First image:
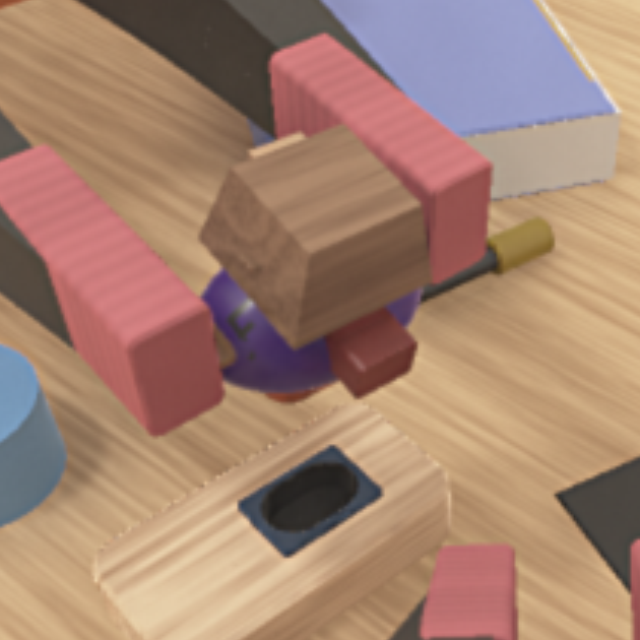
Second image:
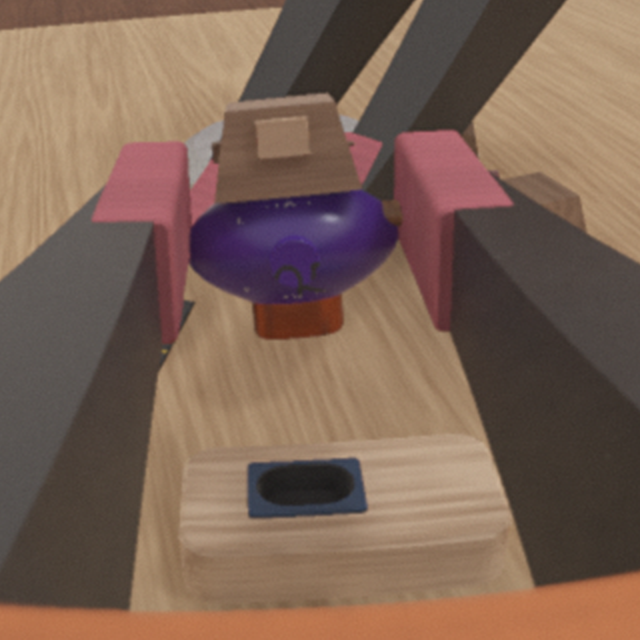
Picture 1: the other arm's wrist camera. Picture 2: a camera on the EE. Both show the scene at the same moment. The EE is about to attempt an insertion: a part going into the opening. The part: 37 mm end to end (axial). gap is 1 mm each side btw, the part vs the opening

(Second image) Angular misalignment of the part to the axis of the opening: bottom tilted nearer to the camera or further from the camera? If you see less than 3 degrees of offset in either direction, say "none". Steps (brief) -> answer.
If it were straight, the part would be seen about 58° from end-on
It's seen about 72° from end-on
Its rear end leans 72 - 58 = 14° further from the camera, so its bottom points nearer to the camera
=> nearer

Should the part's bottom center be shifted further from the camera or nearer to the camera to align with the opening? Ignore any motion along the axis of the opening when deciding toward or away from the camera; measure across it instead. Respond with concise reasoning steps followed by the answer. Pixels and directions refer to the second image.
The second image: bottom at (299, 330), opening at (305, 484)
The first image: bottom at (302, 372), opening at (310, 495)
Let g be the gap along the axis, d the offset away from the second image's camera, and s the offset to the right in the second image
s ≈ -0.7 mm
In the second image it looks 24.9 mm out along the axis: 0.76 g + 0.65 d = 24.9
In the first image it looks 17.9 mm out along the axis: 0.64 g - 0.69 d - 0.34 s = 17.9
Solving: g = 30.5 mm, d = 2.7 mm
=> nearer

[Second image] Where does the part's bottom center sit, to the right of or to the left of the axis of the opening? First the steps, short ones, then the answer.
Bottom at (299, 330), opening at (305, 484)
Gap along the axis ≈ 30.5 mm
Pushed straight in, it lands at (301, 474)
Its miss has a component of 4.2 px to the left
Scale that way ≈ 5.73 px/mm
Offset = 4.2 / 5.73 = 0.7 mm
=> left
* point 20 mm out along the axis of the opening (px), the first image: (296, 413)
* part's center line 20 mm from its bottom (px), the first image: (314, 281)
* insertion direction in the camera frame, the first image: [-0.04, 0.66, 0.75]
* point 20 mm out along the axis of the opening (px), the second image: (305, 392)
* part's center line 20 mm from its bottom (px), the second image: (288, 209)
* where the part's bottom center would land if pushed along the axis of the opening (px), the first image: (322, 503)

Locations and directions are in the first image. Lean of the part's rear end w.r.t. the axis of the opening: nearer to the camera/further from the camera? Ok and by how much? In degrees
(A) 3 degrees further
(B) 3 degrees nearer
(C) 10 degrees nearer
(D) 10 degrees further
C

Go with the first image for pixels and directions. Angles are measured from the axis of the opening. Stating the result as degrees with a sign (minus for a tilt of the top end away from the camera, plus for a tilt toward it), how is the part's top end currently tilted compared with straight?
+10°

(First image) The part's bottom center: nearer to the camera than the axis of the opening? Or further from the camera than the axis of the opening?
nearer

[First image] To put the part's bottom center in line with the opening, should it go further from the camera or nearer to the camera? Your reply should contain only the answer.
further
